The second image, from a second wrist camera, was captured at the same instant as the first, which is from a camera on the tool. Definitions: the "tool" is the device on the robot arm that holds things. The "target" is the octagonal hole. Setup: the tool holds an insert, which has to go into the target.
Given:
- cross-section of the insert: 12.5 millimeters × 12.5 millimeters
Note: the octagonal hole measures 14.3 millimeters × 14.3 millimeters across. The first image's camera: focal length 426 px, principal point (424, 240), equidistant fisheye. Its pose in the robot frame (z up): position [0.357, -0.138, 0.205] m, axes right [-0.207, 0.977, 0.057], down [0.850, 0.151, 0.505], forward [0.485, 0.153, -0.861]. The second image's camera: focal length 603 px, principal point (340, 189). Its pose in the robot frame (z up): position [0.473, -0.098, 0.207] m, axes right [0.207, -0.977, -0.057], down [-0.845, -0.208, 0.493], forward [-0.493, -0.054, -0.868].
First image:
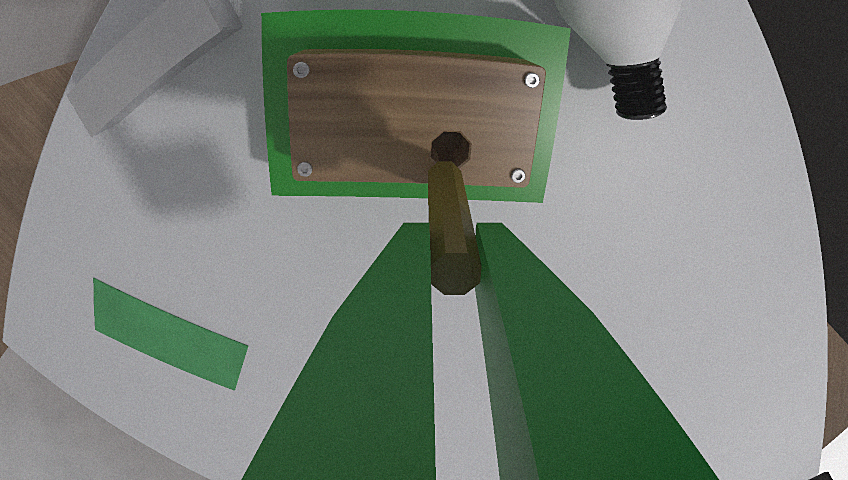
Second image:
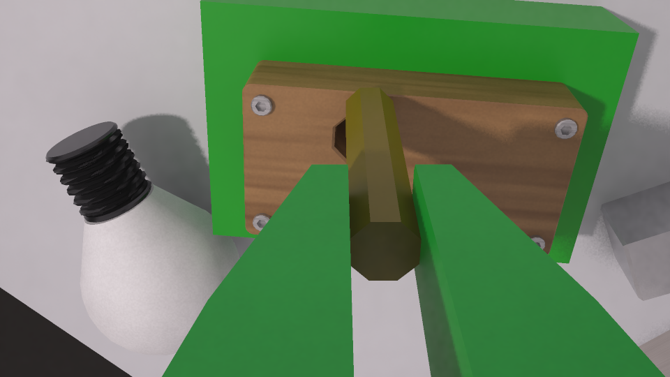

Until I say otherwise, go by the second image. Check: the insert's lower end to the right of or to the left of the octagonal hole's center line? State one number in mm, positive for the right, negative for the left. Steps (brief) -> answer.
Tip at (369, 110), octagonal hole at (360, 139)
Gap along the axis ≈ 2.2 mm
Pushed straight in, it lands at (369, 107)
Its miss has a component of 7.2 px to the right
Scale that way ≈ 3.65 px/mm
Offset = 7.2 / 3.65 = 2.0 mm
Final answer: 2.0
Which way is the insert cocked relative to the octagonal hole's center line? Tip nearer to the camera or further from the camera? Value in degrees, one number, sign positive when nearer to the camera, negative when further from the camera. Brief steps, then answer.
If it were straight, the insert would be seen about 22° from end-on
It's seen about 23° from end-on
Its back end leans 23 - 22 = 1° further from the camera, so its tip points nearer to the camera
Final answer: 1
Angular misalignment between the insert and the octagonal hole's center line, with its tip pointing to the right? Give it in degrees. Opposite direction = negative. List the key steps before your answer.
Tip at (369, 110)
50 mm back along its center line: (379, 209)
If it were straight, that would be at (365, 207)
The difference has a component of 14.7 px to the right
At about 5.15 px/mm, that's 14.7 / 5.15 = 2.9 mm
Its back end leans asin(2.9 / 50) = 3° that way, so its tip points to the left
Final answer: -3
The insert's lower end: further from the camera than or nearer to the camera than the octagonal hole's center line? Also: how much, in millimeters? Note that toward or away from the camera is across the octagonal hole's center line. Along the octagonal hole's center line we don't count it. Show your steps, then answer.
The second image: tip at (369, 110), octagonal hole at (360, 139)
The first image: tip at (444, 177), octagonal hole at (450, 150)
Let g be the gap along the axis, d the offset away from the second image's camera, and s the offset to the right in the second image
s ≈ 2.0 mm
In the second image it looks -8.1 mm out along the axis: 0.42 g + 0.91 d - 0.01 s = -8.1
In the first image it looks 8.7 mm out along the axis: 0.34 g - 0.87 d - 0.35 s = 8.7
Solving: g = 2.3 mm, d = -9.9 mm
Final answer: nearer, 9.9 mm
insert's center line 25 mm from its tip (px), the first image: (447, 205)
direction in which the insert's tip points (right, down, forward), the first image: [0.00, -0.50, 0.87]
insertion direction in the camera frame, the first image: [-0.06, -0.51, 0.86]
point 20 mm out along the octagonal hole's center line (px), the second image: (358, 173)
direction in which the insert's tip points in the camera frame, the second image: [0.00, -0.50, 0.87]
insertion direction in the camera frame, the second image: [0.06, -0.49, 0.87]
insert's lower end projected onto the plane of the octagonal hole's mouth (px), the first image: (443, 175)
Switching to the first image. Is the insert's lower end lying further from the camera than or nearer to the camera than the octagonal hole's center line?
further
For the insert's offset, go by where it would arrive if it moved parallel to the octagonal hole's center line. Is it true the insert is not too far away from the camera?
No
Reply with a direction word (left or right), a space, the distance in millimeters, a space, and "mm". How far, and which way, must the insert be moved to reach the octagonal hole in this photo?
right 5.1 mm
